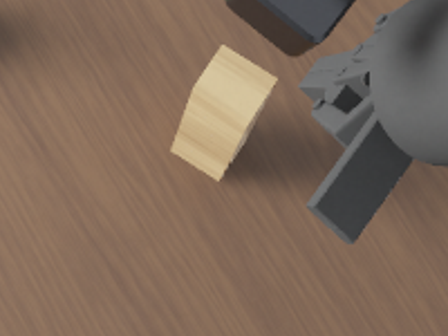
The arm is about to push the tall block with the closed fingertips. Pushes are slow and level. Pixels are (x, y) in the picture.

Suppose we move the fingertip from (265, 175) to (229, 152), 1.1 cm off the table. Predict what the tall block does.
It slides along with almost no turn.
